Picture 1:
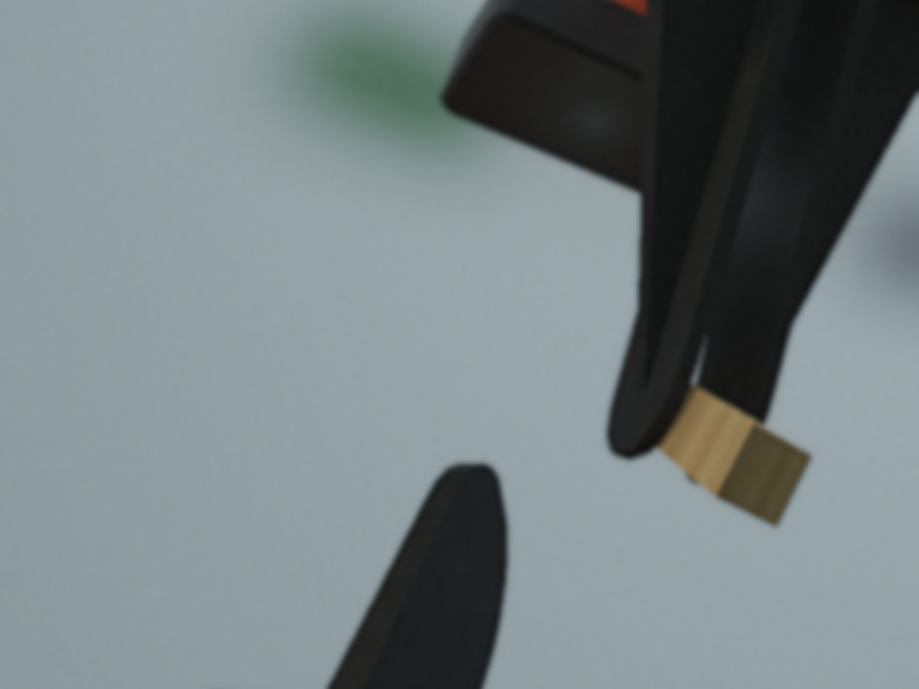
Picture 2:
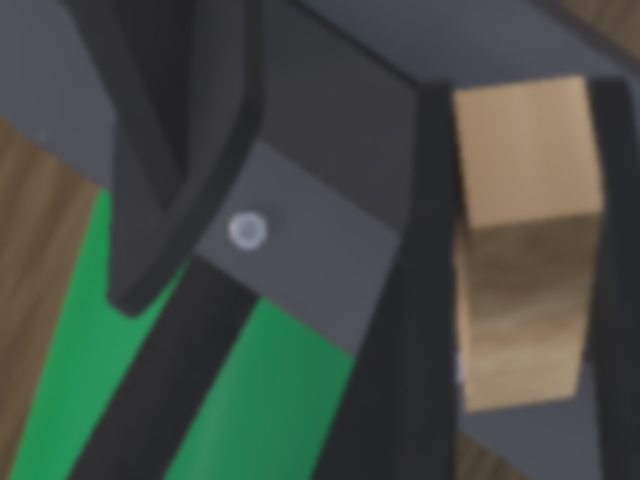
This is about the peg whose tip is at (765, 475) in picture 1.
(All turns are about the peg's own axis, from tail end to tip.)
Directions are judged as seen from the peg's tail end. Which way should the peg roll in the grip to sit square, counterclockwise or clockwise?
Clockwise
